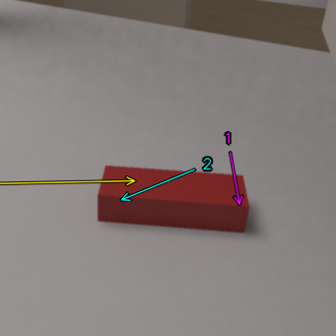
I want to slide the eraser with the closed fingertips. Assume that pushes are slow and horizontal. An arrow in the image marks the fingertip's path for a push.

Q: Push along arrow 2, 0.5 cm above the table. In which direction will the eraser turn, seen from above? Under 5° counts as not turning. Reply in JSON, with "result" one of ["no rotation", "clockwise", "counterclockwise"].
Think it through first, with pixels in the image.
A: The push goes from (194, 169) to (121, 199).
In the image, it goes mostly left.
The center of mass is at (171, 197).
The push's line passes above the center of mass.
Pushing left, above the center of mass, turns it counterclockwise.
Answer: {"result": "counterclockwise"}
